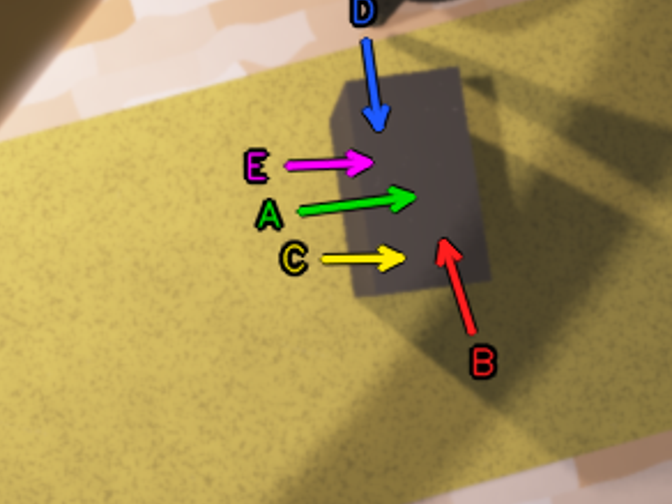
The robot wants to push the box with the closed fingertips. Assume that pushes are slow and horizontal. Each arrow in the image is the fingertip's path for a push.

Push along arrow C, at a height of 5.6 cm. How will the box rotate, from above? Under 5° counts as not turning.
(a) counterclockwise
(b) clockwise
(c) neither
a
